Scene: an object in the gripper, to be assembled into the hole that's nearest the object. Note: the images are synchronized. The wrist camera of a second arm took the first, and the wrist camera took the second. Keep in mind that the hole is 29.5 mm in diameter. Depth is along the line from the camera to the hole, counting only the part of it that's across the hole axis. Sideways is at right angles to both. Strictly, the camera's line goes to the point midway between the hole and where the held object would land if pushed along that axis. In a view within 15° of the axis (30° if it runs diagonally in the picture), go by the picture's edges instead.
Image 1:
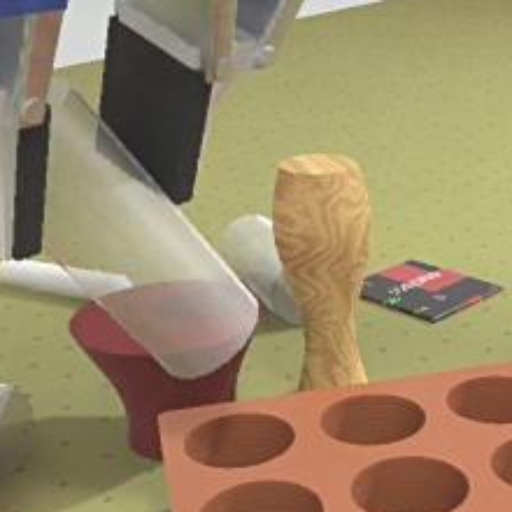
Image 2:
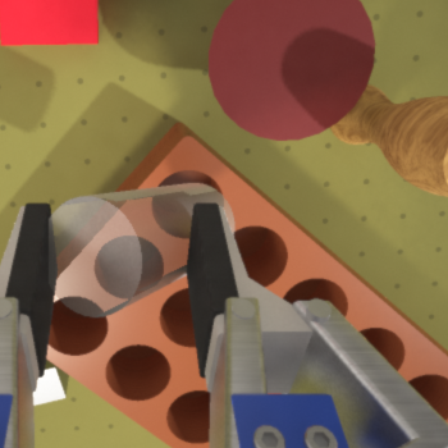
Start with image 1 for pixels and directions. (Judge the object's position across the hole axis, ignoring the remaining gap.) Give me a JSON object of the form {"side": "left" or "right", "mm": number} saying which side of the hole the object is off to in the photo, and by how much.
{"side": "left", "mm": 3}
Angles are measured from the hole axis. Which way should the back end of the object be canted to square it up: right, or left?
It should be canted right.
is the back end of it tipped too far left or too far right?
left
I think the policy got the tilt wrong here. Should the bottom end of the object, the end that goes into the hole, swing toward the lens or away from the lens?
toward
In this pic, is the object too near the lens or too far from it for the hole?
Too far
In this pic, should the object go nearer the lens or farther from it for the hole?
Nearer
